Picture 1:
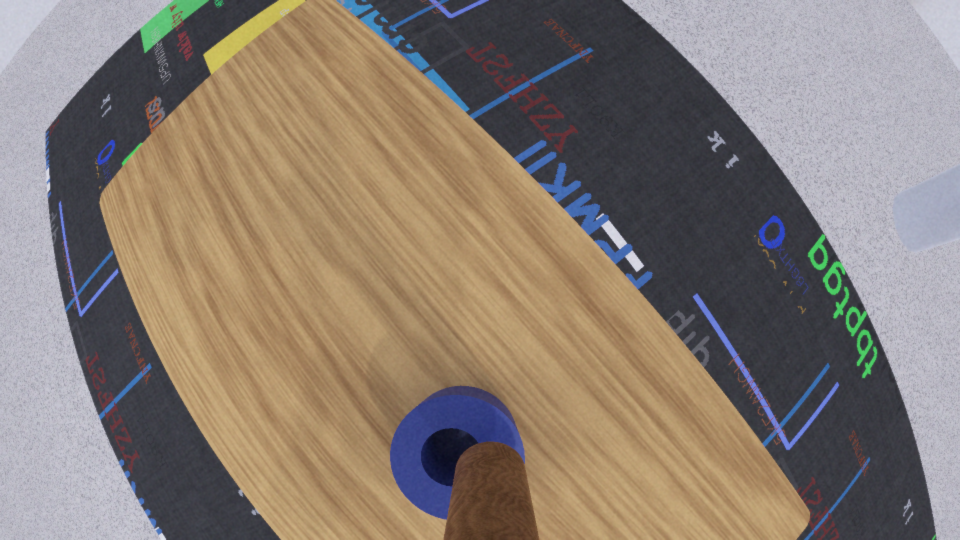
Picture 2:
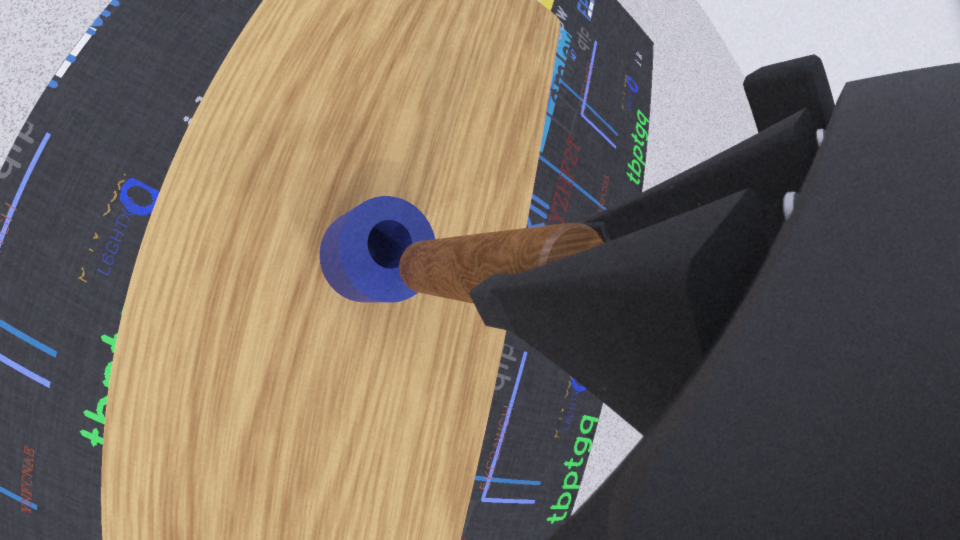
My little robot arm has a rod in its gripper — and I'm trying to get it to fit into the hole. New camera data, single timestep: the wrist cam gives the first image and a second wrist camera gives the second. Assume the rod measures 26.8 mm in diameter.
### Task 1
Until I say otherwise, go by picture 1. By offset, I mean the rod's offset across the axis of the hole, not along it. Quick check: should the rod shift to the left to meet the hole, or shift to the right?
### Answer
It should shift to the left.

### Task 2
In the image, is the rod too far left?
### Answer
No

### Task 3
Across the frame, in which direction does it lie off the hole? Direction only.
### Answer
right

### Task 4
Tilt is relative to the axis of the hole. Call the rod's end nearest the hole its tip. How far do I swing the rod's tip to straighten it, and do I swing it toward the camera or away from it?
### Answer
9°, away from the camera

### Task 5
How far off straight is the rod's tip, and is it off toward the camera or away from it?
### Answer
9°, toward the camera

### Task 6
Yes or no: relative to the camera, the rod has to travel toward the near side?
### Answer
No

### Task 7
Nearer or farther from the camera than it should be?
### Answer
nearer
